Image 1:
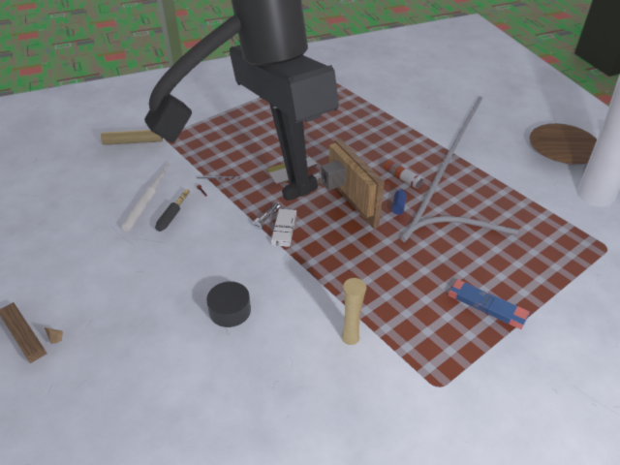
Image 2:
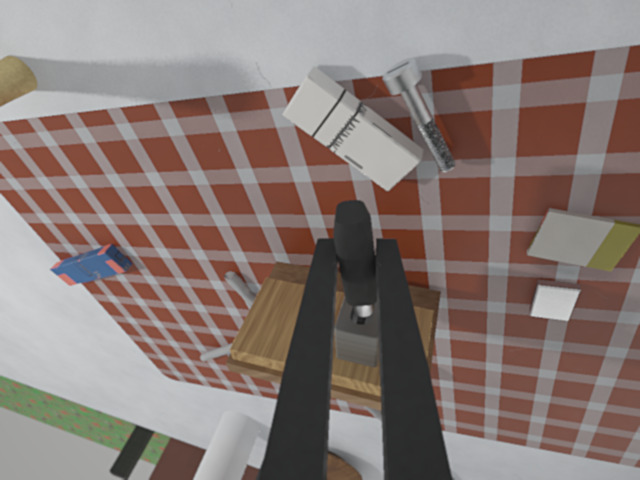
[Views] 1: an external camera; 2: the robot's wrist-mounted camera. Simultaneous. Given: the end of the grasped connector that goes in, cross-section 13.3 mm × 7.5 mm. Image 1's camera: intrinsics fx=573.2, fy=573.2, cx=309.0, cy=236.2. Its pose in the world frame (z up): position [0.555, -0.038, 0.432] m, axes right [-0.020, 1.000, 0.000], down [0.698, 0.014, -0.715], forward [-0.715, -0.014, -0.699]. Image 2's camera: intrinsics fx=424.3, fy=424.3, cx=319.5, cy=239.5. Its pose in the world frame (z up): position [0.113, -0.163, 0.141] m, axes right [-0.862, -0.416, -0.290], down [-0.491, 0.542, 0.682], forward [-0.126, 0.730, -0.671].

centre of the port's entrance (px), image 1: (324, 178)
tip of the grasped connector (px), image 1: (320, 179)
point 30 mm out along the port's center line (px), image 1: (300, 186)
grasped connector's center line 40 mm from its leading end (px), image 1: (289, 192)
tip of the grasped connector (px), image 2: (363, 303)
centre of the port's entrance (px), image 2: (362, 310)
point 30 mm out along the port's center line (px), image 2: (362, 258)
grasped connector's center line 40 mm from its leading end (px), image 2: (352, 226)
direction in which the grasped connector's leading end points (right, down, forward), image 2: [0.16, 0.73, 0.66]
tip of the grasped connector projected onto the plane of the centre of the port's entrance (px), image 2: (363, 311)
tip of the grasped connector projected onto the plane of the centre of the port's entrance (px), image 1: (324, 177)

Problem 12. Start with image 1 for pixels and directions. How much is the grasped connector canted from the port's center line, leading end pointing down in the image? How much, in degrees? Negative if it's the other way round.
-4

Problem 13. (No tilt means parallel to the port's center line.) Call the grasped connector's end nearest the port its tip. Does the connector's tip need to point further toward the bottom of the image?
Yes

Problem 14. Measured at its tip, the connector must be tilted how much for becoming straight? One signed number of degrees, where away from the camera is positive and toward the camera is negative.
-4°

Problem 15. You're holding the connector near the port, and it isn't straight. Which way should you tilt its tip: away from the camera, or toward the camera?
toward

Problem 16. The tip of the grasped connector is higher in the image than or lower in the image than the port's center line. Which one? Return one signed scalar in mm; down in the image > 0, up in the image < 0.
-1

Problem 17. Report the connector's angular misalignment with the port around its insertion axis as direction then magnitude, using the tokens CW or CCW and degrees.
CCW 13

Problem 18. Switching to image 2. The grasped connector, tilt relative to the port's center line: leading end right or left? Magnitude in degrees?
right, 6°

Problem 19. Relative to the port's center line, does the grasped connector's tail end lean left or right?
left
